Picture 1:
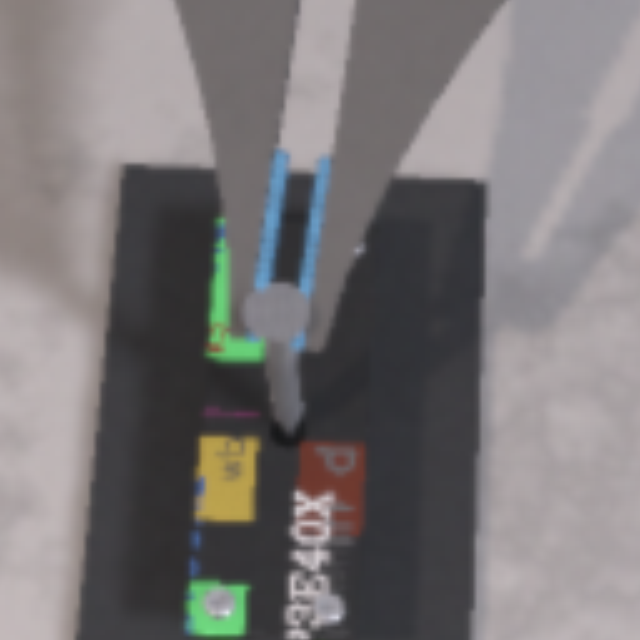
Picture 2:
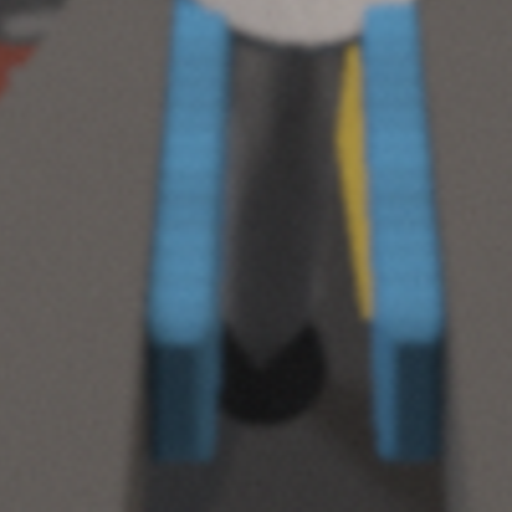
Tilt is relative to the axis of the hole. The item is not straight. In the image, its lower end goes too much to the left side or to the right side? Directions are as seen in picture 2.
left

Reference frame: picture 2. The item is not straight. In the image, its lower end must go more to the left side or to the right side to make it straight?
right
